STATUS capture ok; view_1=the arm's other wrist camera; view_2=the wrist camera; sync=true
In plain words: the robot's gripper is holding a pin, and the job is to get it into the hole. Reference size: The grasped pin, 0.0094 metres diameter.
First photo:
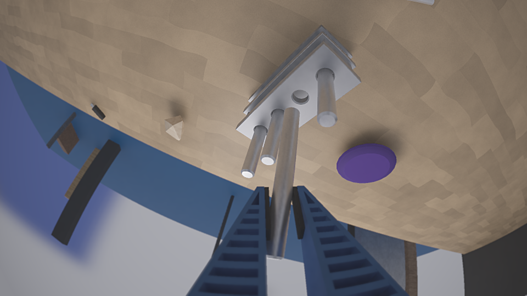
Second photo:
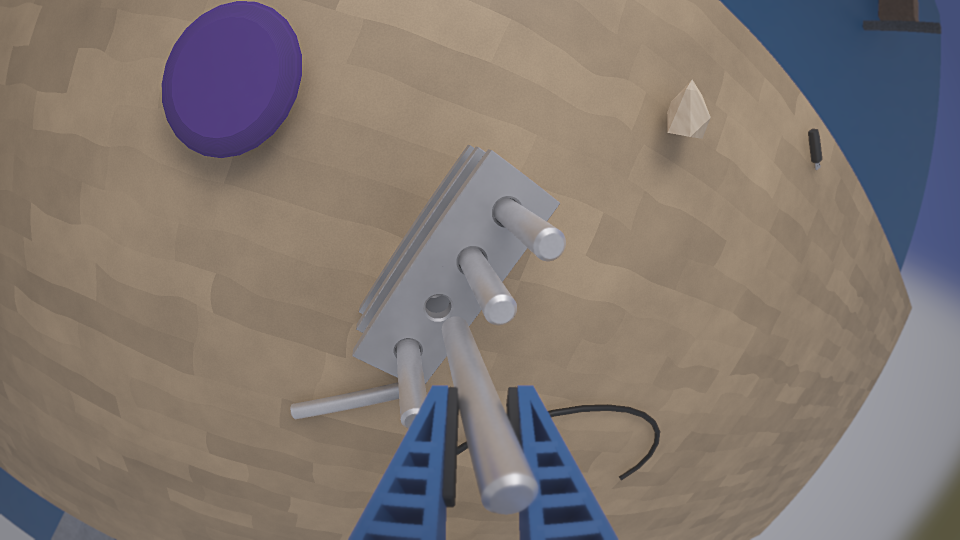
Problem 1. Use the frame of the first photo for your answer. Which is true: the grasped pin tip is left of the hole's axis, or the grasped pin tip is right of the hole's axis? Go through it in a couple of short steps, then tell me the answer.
Tip at [292, 111], hole at [300, 97]
Gap along the axis ≈ 16.3 mm
Pushed straight in, it lands at [294, 96]
Its miss has a component of 5.8 px left
Scale that way ≈ 1.53 px/mm
Offset = 5.8 / 1.53 = 3.8 mm
Answer: Left

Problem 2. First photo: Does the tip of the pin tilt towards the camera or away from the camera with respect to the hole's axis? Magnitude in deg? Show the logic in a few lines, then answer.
Tip at [292, 111]
50 mm back along its center line: [282, 191]
If it were straight, that would be at [279, 182]
The difference has a component of 9.2 px away from the camera
At about 1.13 px/mm, that's 9.2 / 1.13 = 8.1 mm
Its rear end leans asin(8.1 / 50) = 9° that way, so its tip points towards the camera
Answer: Towards, 9 deg
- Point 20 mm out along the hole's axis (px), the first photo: [297, 116]
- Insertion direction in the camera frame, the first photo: [0.20, -0.74, 0.64]
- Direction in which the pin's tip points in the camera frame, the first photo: [0.16, -0.84, 0.52]
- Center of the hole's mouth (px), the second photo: [438, 308]
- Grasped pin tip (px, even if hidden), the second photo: [454, 328]
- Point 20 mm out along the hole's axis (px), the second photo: [445, 334]
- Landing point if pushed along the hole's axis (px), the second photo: [448, 307]

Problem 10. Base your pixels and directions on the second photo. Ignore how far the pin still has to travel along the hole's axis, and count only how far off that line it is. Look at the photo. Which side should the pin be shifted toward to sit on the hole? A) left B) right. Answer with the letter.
A
